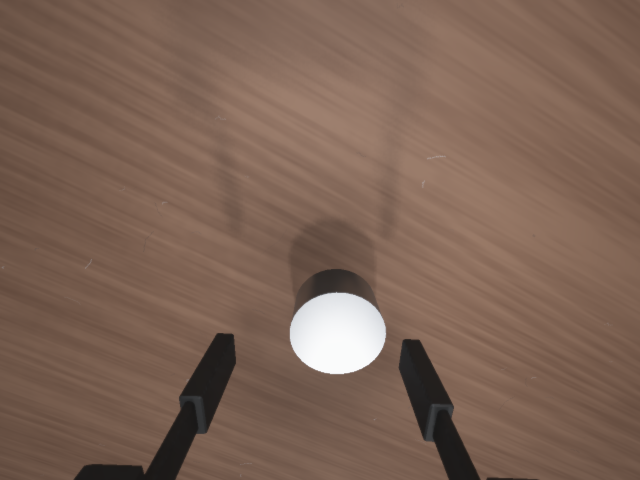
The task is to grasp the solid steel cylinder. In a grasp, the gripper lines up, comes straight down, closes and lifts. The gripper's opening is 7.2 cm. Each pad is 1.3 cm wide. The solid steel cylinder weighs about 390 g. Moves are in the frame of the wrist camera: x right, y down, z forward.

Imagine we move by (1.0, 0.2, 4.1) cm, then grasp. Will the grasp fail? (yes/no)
no

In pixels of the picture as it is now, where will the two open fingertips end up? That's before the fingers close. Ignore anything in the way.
(273, 324) and (395, 328)

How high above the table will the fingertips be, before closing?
0.6 cm

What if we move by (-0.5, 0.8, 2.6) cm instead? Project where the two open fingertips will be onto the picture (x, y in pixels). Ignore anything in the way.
(241, 343) and (376, 347)

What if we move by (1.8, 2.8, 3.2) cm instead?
(285, 376) and (414, 380)

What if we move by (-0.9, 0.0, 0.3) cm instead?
(217, 345) and (378, 351)

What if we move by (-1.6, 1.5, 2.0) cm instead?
(217, 361) and (357, 366)

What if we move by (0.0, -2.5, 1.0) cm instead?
(243, 286) and (394, 291)
